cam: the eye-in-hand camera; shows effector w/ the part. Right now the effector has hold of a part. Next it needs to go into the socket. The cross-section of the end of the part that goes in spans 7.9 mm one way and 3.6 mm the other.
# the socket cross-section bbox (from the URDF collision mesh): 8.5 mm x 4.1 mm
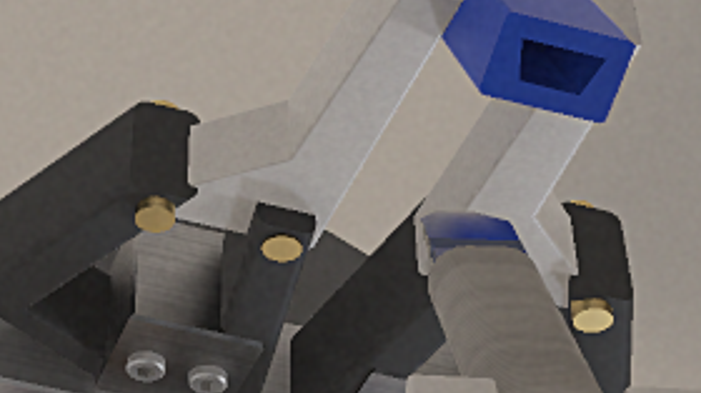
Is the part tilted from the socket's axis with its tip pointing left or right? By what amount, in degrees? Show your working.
Tip at x=454, y=219
20 mm back along its center line: x=505, y=330
If it were straight, that would be at x=516, y=328
The difference has a component of 10.7 px left
At about 12.44 px/mm, that's 10.7 / 12.44 = 0.9 mm
Its tail end leans asin(0.9 / 20) = 3° that way, so its tip points right
Final answer: Right, 3°

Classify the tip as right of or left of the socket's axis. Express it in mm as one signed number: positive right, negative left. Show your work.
Tip at x=454, y=219, socket at x=556, y=68
Gap along the axis ≈ 9.6 mm
Pushed straight in, it lands at x=429, y=175
Its miss has a component of 117.6 px left
Scale that way ≈ 10.5 px/mm
Offset = 117.6 / 10.5 = 11.2 mm
Final answer: -11.2

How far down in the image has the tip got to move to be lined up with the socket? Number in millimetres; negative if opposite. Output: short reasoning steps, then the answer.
Tip at x=454, y=219, socket at x=556, y=68
Gap along the axis ≈ 9.6 mm
Pushed straight in, it lands at x=429, y=175
Its miss has a component of 105.9 px down in the image
Scale that way ≈ 9.83 px/mm
Offset = 105.9 / 9.83 = 10.8 mm
Final answer: -10.8

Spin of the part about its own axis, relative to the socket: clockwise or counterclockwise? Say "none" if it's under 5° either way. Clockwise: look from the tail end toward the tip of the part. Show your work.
Across its tip, its midline runs from x=435, y=218 to x=472, y=219
Matched to the socket, that would run from x=436, y=214 to x=471, y=223
So it's rolled about 13° counterclockwise
Final answer: Counterclockwise

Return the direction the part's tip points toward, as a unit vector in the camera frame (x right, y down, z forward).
[0.01, -0.36, 0.93]

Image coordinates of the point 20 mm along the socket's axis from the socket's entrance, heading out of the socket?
x=629, y=154

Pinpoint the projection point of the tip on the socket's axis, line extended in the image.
x=589, y=107
